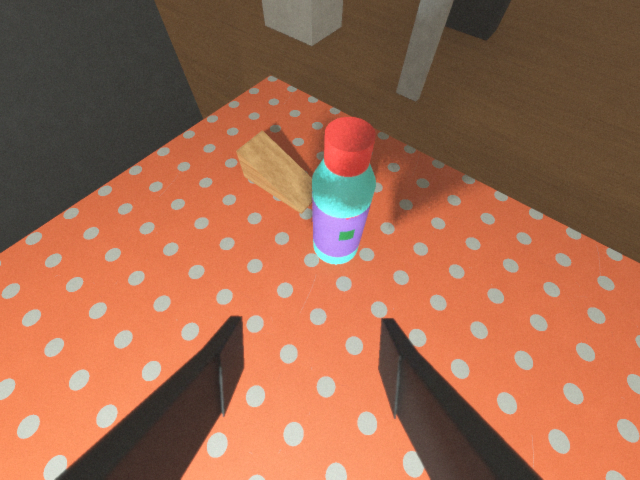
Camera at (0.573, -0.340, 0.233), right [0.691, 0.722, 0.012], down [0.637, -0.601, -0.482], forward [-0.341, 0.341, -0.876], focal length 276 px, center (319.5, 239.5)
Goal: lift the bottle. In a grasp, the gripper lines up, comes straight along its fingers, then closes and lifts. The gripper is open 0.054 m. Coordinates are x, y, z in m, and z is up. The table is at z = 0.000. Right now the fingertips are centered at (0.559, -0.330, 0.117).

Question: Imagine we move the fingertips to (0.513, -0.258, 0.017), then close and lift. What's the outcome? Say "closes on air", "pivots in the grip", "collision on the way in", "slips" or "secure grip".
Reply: slips

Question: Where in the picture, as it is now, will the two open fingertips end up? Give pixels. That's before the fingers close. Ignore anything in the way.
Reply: (305, 258) and (368, 259)
